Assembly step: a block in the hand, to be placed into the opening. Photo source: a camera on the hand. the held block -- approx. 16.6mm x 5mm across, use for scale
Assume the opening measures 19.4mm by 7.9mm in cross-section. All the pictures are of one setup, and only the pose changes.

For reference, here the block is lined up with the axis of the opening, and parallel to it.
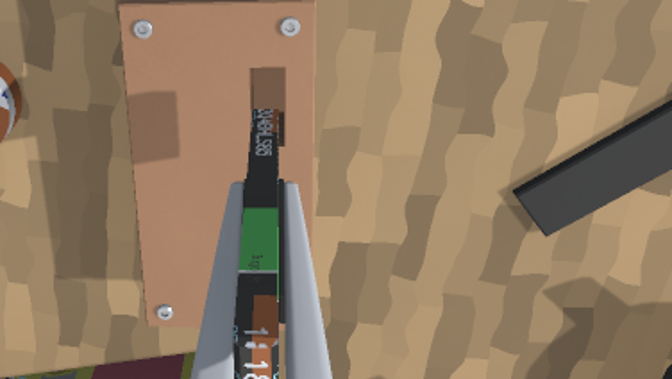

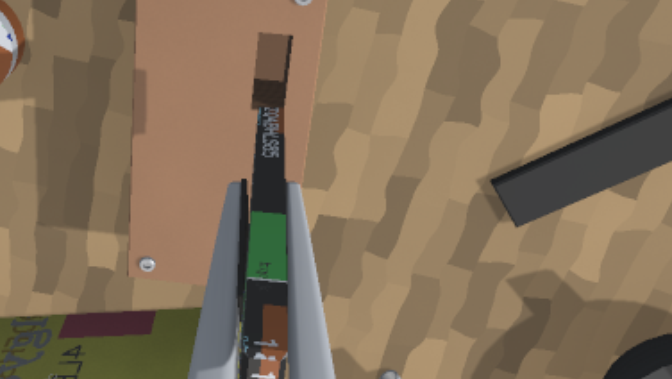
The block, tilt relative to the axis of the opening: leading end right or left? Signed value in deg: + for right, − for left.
0
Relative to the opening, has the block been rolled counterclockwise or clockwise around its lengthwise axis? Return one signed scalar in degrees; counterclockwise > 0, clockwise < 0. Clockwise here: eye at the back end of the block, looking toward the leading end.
1
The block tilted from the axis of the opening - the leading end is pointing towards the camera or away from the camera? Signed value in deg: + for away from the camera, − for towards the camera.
-1
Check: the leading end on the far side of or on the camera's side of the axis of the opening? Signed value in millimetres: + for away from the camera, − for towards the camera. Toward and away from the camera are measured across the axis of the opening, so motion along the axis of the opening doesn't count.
4.8
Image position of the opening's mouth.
(271, 73)
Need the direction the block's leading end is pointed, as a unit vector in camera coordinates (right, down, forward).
[0.10, -0.39, 0.91]

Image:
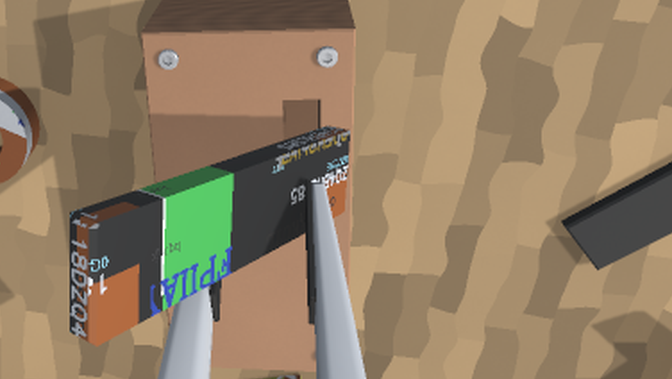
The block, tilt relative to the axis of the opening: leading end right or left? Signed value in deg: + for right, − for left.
31
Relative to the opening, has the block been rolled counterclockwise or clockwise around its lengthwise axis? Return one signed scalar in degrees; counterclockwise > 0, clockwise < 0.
-1
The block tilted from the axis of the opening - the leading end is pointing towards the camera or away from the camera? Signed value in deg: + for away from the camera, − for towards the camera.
16
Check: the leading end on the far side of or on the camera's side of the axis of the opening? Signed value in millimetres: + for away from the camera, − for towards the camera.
1.1
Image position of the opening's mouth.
(302, 141)
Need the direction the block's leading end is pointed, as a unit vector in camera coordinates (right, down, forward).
[0.63, -0.13, 0.76]
